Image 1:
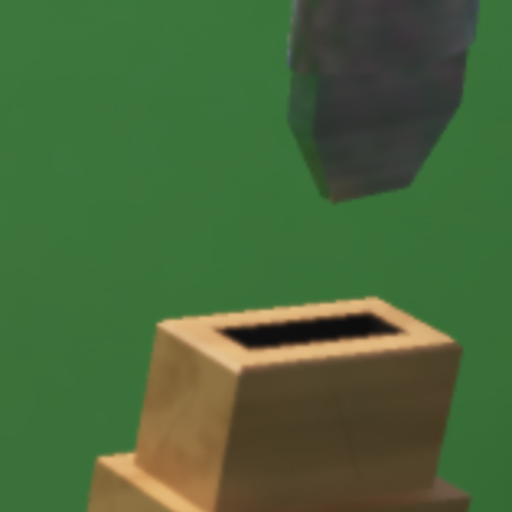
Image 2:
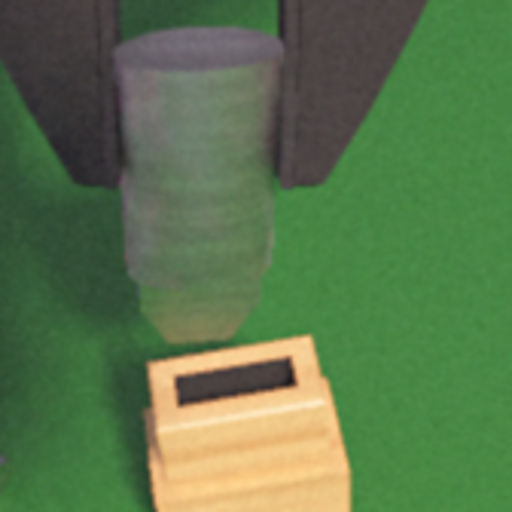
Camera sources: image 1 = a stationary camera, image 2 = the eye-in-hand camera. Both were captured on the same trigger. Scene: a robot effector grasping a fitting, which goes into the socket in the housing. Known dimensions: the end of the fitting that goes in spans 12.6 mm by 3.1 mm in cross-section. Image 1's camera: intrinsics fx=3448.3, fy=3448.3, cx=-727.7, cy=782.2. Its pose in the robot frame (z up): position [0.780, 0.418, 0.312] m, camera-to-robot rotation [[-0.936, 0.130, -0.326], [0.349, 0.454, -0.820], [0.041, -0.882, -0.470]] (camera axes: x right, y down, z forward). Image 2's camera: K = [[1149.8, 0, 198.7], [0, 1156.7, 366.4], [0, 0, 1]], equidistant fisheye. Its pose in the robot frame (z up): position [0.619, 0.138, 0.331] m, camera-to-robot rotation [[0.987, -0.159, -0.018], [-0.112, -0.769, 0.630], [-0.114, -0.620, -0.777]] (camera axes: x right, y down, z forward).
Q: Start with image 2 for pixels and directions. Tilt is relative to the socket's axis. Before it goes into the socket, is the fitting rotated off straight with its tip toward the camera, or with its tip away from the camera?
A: It's rotated with its tip toward the camera.
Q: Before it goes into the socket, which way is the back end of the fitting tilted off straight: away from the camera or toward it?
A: The back end is tilted 2° away from the camera.
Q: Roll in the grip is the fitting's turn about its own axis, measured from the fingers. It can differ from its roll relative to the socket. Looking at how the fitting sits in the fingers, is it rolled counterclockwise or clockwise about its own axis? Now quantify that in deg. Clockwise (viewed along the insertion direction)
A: Counterclockwise, 6°
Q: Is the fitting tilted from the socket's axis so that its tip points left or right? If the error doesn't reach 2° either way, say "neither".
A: Left
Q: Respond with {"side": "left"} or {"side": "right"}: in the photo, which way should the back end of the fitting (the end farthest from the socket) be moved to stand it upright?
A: {"side": "left"}
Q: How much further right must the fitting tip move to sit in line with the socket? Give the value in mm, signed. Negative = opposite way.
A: +3
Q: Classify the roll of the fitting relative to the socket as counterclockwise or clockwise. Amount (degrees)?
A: Clockwise, 1°
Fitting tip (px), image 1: (365, 191)
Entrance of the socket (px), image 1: (310, 331)
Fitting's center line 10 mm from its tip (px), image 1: (380, 60)
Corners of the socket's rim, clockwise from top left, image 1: (210, 328), (370, 311), (411, 333), (249, 351)
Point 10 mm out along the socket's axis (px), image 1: (335, 201)
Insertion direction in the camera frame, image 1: [-0.04, 0.88, 0.47]
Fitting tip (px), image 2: (199, 336)
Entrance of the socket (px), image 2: (235, 381)
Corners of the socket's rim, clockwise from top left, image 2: (172, 375), (291, 355), (299, 387), (177, 408)
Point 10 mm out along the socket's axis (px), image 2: (227, 325)
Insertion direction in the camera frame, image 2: [0.11, 0.62, 0.78]
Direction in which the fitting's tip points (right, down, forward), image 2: [0.00, 0.66, 0.76]
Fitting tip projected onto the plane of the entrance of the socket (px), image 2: (209, 392)
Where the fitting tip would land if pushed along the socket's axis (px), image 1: (339, 322)
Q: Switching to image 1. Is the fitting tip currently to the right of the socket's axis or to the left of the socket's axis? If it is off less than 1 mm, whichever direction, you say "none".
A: Right
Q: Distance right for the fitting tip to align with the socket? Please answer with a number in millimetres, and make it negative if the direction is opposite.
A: -2
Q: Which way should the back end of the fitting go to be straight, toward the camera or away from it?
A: Away from the camera, by 6°.
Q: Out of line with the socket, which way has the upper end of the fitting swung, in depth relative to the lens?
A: Toward the lens
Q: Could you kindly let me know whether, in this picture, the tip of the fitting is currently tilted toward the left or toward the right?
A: The tip is tilted toward the right.
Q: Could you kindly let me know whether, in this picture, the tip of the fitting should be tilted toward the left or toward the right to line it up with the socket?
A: The tip should be tilted toward the left.
